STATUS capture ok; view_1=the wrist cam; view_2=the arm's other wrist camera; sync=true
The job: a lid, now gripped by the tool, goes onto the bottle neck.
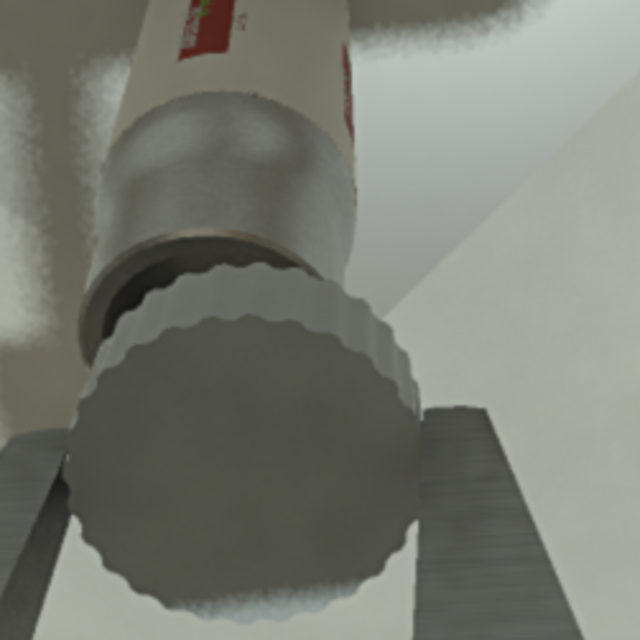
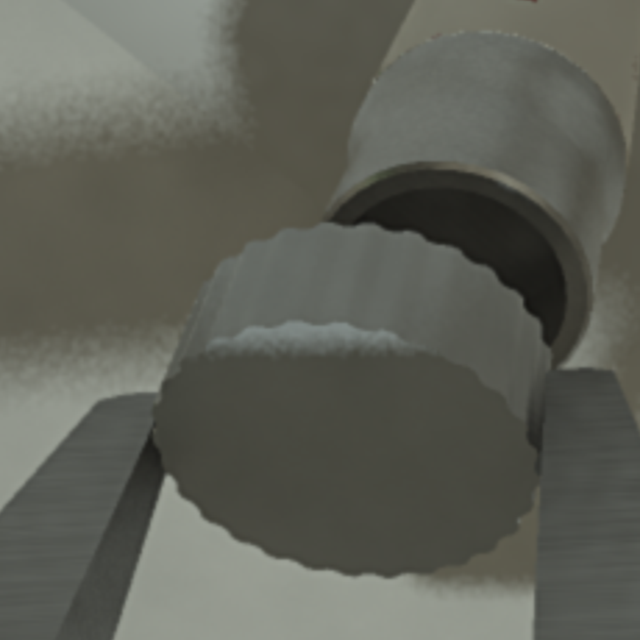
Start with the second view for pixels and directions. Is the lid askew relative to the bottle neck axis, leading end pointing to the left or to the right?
left
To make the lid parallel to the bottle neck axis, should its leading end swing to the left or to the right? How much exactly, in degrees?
right, 4 degrees
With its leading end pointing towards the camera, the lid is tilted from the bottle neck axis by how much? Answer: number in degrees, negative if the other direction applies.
10
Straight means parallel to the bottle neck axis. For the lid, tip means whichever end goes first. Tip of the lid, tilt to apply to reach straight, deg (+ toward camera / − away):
-10°
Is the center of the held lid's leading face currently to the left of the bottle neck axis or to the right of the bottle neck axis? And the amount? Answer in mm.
left, 5 mm
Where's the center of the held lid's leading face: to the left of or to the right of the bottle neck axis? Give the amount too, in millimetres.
left, 5 mm
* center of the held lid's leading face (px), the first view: [255, 414]
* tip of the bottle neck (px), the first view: [213, 342]
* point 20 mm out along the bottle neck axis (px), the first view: [200, 454]
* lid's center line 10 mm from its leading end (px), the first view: [249, 461]
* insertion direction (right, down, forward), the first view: [-0.10, -0.55, 0.83]
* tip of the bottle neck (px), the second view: [449, 291]
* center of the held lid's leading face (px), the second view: [372, 360]
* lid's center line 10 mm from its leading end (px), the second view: [352, 434]
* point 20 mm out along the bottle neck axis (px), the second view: [415, 400]
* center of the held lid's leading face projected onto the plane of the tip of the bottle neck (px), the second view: [398, 288]
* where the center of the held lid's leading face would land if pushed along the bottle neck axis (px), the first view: [260, 341]
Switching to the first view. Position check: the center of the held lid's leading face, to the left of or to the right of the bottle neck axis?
right
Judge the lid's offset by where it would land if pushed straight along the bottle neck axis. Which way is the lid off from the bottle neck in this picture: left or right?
right
